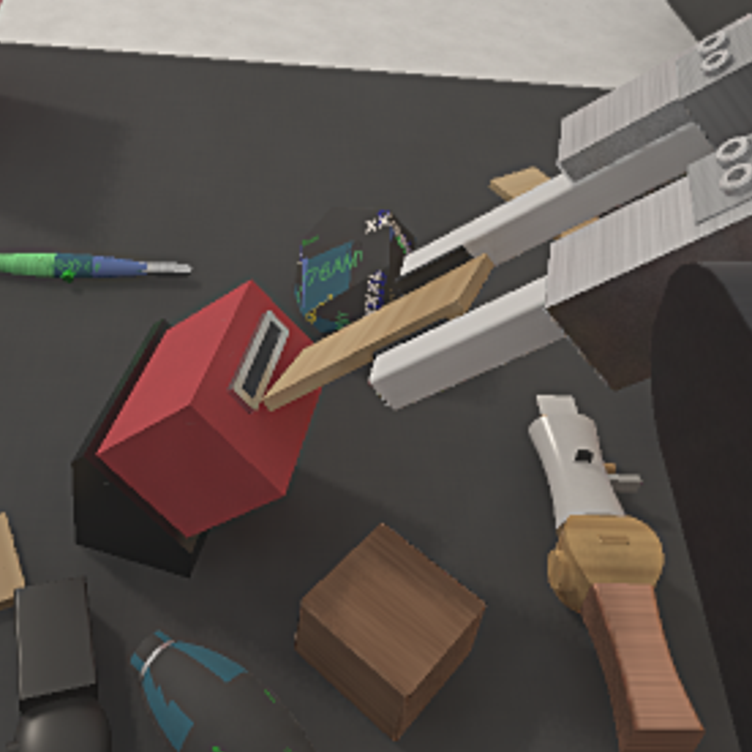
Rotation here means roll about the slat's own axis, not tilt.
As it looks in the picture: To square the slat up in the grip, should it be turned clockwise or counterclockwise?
Counterclockwise
